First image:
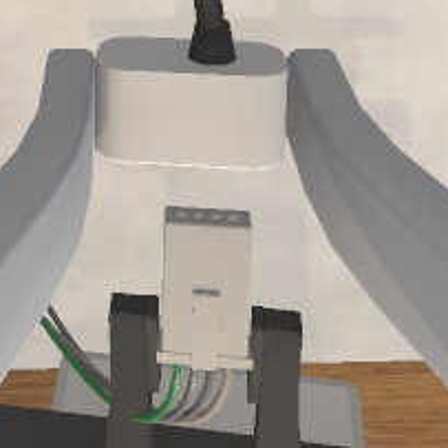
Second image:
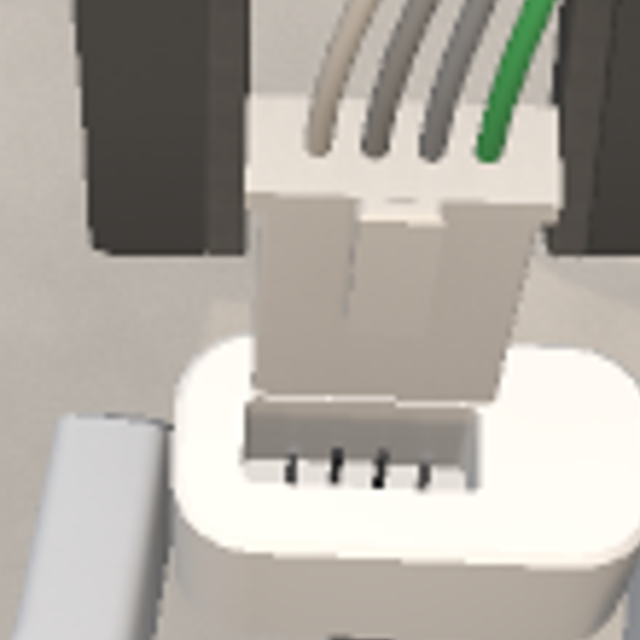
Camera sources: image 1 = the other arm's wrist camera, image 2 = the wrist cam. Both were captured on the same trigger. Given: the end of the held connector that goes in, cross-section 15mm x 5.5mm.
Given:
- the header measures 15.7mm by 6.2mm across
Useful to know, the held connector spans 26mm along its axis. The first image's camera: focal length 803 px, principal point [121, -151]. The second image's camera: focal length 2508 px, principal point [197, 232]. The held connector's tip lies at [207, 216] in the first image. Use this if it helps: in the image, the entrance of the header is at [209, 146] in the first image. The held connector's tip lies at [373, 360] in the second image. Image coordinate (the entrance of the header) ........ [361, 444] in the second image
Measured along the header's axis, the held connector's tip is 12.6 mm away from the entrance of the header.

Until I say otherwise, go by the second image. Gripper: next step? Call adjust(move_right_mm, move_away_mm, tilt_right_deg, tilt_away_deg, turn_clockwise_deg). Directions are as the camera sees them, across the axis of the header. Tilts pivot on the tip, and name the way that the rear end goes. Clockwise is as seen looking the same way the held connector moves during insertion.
adjust(0.0, 0.0, 0, 0, 0)
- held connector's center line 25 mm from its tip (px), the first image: [204, 349]
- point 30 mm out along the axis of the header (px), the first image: [204, 309]
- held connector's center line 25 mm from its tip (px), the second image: [402, 156]
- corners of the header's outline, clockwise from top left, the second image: [245, 396], [480, 406], [481, 493], [241, 482]
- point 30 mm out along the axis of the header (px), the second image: [392, 224]
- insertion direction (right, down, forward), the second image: [0.00, 0.48, 0.88]
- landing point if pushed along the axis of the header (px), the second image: [361, 443]
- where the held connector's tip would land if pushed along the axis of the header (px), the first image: [209, 146]
